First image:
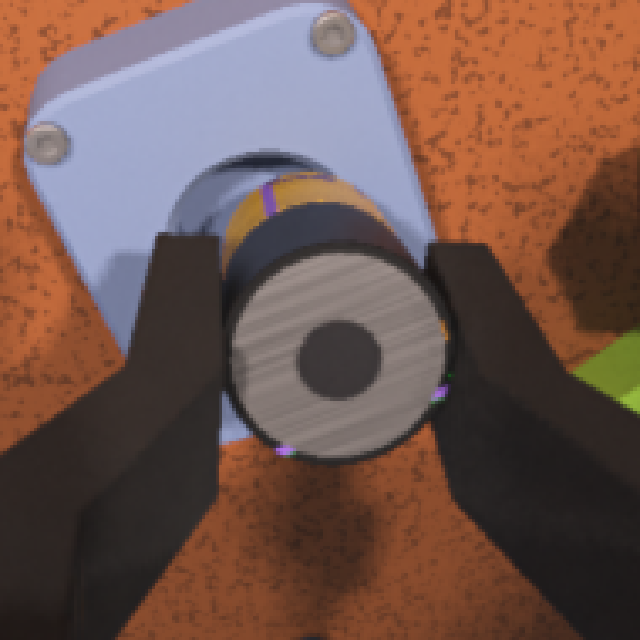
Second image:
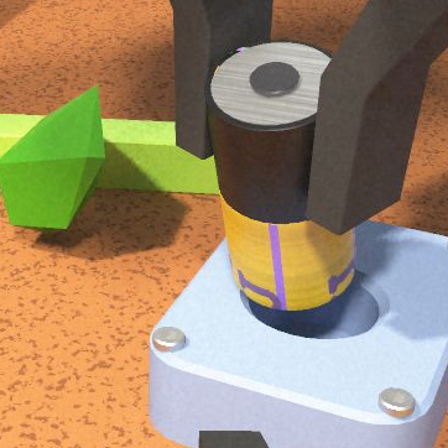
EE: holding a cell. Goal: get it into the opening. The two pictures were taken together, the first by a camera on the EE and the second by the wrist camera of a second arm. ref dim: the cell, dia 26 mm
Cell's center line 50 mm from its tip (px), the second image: (274, 81)
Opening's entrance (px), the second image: (314, 296)
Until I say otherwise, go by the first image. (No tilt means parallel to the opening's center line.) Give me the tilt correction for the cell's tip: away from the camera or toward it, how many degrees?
Toward the camera, 19°
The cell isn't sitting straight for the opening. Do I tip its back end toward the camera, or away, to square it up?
Away
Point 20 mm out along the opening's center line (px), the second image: (320, 212)
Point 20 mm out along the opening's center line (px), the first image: (280, 310)
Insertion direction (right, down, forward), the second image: [0.01, 0.91, 0.41]
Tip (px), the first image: (306, 255)
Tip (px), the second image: (292, 263)
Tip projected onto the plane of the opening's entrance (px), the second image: (291, 285)
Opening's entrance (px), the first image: (263, 238)
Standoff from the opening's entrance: 5.4 mm
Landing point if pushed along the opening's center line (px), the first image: (301, 237)
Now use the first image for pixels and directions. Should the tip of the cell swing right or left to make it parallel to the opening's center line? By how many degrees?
0°
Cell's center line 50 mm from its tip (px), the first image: (339, 358)
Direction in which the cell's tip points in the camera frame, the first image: [0.02, -0.22, 0.98]
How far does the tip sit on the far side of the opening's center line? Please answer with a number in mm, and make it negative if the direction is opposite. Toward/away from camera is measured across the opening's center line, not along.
1.7
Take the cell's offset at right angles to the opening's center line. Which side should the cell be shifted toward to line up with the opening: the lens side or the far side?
the lens side
